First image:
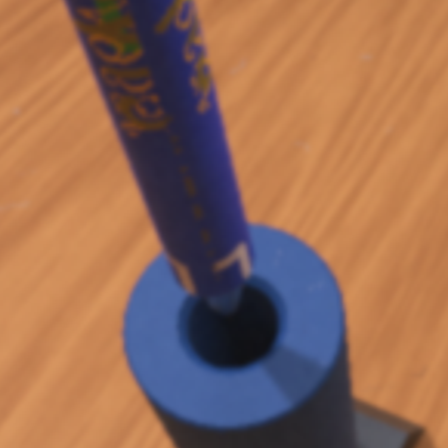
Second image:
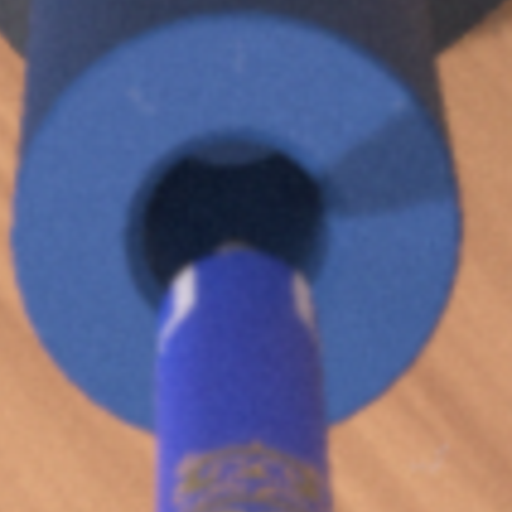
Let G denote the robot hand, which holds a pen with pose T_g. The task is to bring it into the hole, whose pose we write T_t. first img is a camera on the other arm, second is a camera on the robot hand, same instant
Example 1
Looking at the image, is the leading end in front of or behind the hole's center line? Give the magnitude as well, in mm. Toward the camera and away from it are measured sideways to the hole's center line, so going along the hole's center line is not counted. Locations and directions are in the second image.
0 mm
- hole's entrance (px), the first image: [231, 322]
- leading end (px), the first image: [230, 317]
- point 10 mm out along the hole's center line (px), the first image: [219, 284]
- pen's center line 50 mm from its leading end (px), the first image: [141, 36]
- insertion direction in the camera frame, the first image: [0.16, 0.28, 0.95]
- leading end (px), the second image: [236, 244]
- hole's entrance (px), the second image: [236, 238]
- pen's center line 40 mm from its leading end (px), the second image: [244, 496]
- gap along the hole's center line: 1 mm
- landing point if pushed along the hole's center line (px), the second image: [236, 237]
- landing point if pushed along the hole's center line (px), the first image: [232, 322]
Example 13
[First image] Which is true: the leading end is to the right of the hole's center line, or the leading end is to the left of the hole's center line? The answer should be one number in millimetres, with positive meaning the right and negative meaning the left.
0
